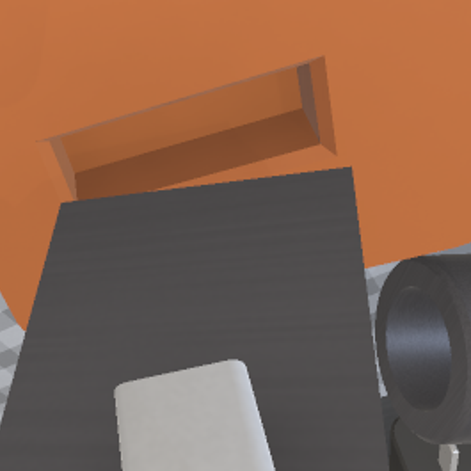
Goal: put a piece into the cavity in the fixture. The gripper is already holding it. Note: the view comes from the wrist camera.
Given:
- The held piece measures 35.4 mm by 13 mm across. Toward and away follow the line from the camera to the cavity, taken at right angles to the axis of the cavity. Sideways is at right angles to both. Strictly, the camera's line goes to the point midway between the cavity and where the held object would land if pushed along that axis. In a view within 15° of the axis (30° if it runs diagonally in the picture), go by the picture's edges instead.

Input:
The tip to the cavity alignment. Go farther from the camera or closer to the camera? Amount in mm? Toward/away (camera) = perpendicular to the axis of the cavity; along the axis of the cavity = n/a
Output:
Farther, 0.1 mm

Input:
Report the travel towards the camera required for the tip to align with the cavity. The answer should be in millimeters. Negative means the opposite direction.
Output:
-0.1

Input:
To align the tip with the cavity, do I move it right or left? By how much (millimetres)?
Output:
Right, 0.2 mm

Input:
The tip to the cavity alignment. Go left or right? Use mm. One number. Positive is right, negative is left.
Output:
0.2

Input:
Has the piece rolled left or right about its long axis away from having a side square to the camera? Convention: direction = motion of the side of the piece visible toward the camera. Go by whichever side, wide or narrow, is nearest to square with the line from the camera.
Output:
Left

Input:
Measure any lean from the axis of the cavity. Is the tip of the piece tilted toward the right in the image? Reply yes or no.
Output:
yes

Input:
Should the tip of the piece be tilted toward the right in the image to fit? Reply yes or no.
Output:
no

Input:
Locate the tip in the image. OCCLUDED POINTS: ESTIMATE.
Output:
(206, 223)

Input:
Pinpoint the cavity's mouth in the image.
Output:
(186, 149)

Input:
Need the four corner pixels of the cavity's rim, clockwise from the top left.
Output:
(49, 147), (312, 69), (324, 151), (78, 217)

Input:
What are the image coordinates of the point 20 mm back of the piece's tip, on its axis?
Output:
(196, 345)

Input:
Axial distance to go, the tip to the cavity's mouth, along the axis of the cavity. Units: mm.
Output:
16.0 mm

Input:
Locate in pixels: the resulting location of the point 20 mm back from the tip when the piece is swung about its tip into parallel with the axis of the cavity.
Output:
(240, 344)

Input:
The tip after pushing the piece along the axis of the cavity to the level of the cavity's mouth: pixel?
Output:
(185, 149)

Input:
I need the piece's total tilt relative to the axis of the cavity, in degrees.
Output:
13 degrees
